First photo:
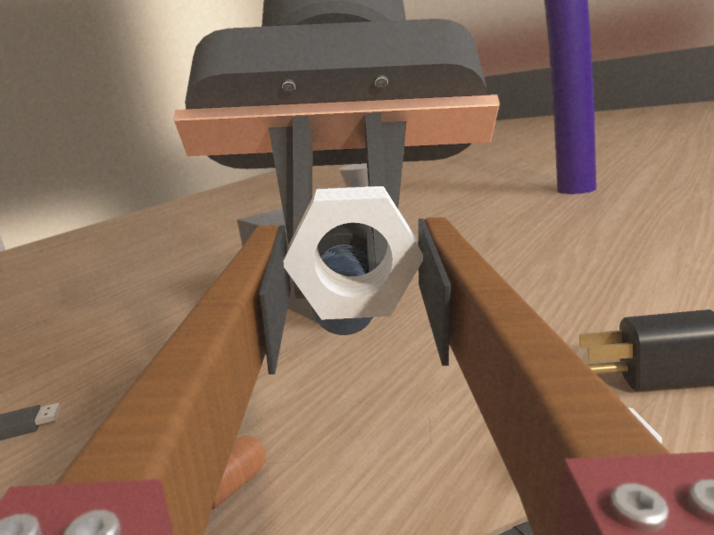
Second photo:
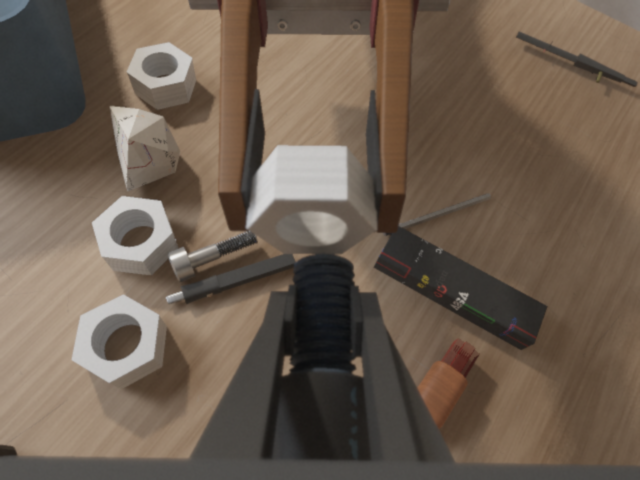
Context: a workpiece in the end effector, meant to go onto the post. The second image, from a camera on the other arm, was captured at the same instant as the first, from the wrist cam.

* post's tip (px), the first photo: [343, 306]
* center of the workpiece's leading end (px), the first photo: [352, 243]
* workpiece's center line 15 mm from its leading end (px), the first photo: [353, 258]
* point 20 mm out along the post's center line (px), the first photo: [343, 334]
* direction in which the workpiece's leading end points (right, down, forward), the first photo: [-0.02, -0.31, 0.95]
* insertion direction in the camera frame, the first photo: [-0.02, -0.31, 0.95]
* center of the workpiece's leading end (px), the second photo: [311, 230]
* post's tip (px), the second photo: [323, 266]
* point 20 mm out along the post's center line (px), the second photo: [324, 212]
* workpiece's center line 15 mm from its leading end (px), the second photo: [312, 185]
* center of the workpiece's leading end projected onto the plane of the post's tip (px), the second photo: [311, 236]
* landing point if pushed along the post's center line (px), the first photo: [352, 241]
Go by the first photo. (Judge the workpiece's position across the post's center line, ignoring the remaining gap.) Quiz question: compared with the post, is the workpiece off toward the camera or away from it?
Toward it
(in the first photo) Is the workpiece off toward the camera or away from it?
toward
